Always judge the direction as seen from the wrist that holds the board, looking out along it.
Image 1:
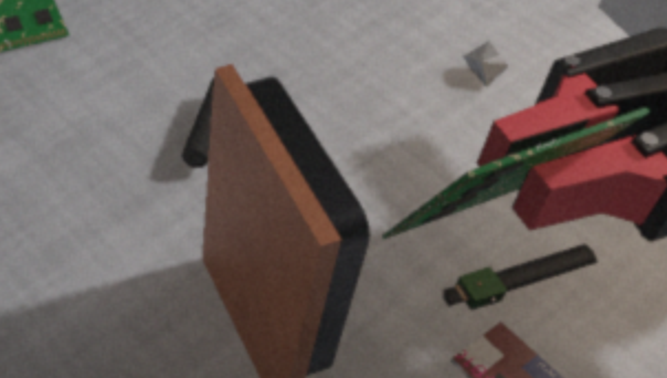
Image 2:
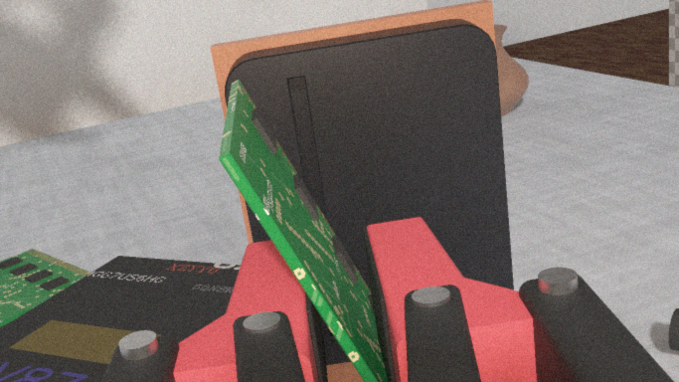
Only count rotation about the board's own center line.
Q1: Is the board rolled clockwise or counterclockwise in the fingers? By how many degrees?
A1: Counterclockwise, 22°
